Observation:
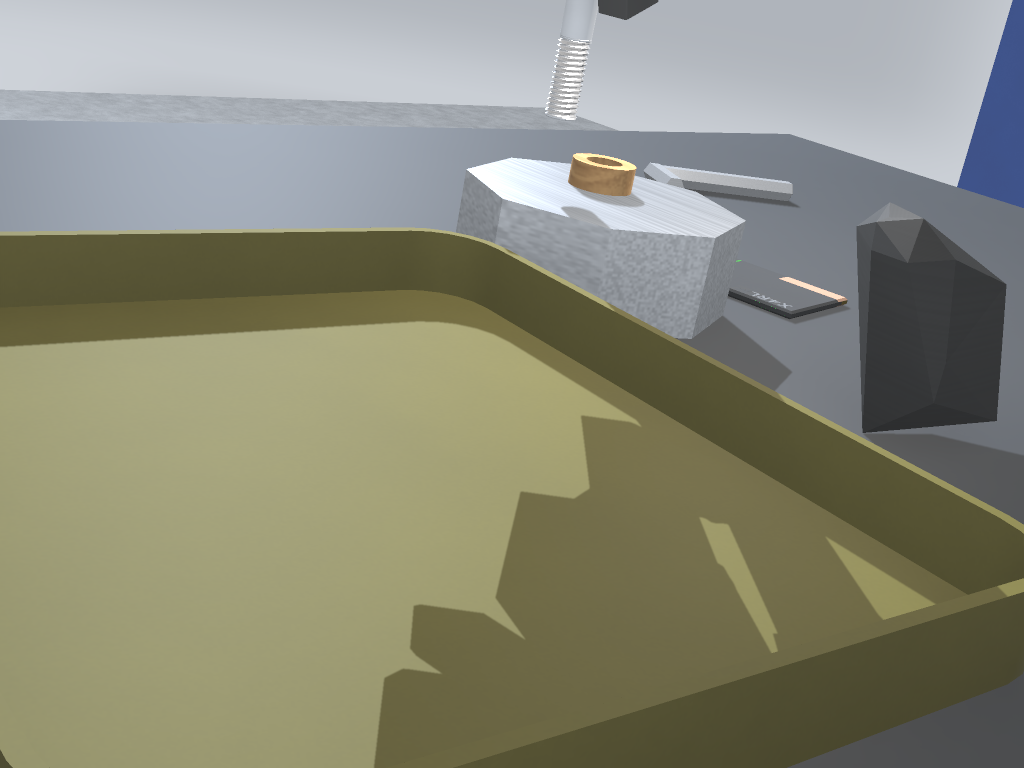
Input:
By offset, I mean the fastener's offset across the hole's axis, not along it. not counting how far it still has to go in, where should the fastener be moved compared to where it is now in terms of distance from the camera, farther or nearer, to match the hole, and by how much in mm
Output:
farther, 7.5 mm

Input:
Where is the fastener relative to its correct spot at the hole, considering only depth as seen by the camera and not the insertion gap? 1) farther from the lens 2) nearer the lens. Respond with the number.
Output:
2

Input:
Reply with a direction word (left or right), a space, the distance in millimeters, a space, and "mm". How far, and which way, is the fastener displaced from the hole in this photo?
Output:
left 12.9 mm

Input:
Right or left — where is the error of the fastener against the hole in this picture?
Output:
Left

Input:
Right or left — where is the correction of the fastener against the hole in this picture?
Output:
Right
